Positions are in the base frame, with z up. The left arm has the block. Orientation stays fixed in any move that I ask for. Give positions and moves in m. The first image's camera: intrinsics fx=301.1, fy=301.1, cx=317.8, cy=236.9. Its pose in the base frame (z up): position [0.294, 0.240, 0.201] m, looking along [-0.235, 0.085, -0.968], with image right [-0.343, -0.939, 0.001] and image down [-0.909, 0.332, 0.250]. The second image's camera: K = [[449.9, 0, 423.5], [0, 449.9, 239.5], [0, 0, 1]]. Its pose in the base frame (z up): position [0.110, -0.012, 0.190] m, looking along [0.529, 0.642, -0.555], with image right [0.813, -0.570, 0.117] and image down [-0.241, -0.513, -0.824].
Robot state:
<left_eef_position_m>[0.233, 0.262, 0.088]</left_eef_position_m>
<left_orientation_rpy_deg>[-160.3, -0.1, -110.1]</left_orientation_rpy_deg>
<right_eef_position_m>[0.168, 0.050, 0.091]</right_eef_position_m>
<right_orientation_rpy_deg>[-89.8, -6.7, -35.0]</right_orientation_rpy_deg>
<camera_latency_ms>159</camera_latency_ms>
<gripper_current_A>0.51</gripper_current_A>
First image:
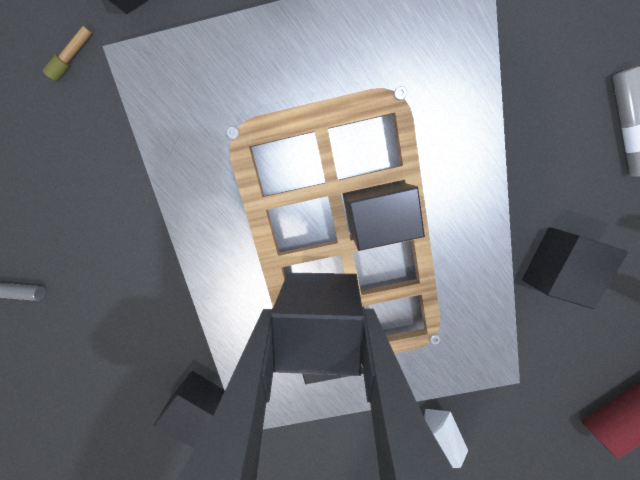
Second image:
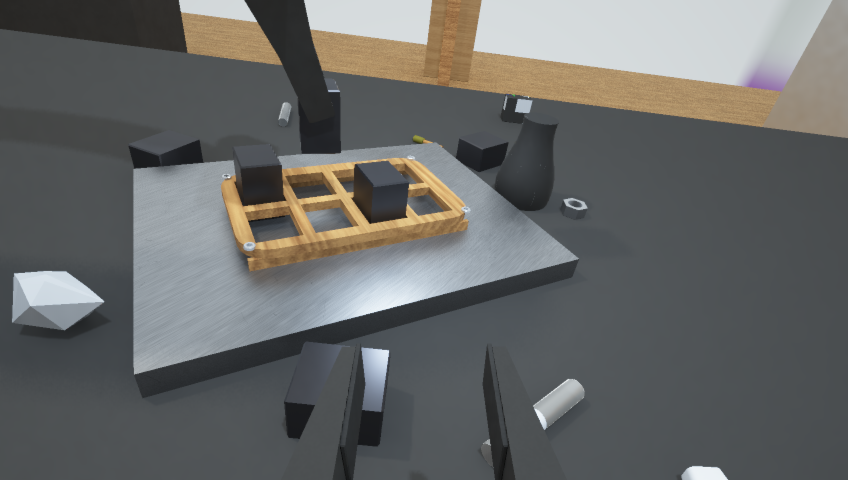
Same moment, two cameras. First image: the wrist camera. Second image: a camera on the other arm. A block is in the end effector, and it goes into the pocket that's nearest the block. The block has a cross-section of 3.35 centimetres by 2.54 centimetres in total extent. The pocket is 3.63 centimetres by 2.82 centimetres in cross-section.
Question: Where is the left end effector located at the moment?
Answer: [0.233, 0.262, 0.088]
